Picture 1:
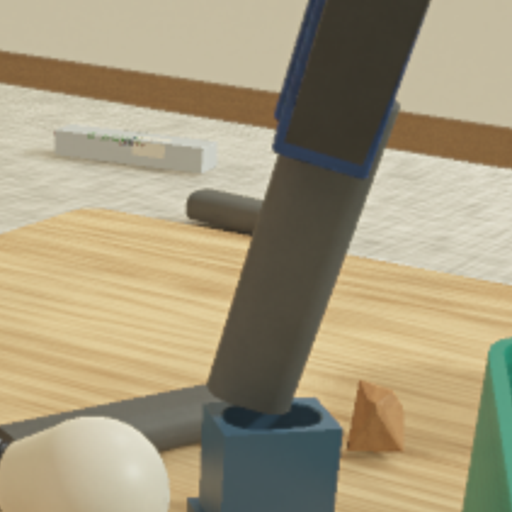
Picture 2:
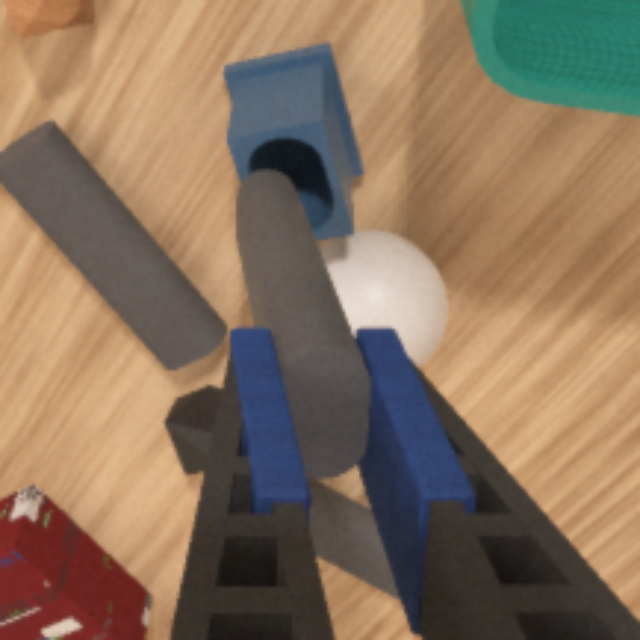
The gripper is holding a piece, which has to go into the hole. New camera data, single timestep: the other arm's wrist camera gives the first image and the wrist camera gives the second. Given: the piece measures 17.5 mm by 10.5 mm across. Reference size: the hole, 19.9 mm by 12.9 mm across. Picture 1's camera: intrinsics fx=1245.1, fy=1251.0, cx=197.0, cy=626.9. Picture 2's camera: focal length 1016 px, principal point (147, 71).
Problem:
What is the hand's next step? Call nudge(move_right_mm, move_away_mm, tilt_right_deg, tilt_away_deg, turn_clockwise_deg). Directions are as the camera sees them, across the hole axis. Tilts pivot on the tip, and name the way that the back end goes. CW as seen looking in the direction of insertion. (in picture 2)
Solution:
nudge(4.0, -4.9, -9, 14, -17)
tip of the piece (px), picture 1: (248, 395)
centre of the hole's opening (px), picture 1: (272, 415)
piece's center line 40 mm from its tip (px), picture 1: (312, 205)
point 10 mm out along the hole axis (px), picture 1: (275, 366)
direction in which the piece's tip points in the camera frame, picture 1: [-0.26, 0.72, 0.64]
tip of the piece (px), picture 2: (266, 216)
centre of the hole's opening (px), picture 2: (291, 187)
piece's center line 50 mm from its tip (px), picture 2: (310, 367)
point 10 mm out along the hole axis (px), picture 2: (289, 221)
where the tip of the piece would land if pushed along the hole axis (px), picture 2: (266, 208)
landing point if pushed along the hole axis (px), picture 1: (247, 406)

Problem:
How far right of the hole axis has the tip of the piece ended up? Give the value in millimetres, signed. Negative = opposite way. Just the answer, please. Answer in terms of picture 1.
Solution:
-4.9

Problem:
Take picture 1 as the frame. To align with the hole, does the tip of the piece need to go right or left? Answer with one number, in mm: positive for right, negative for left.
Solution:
4.9
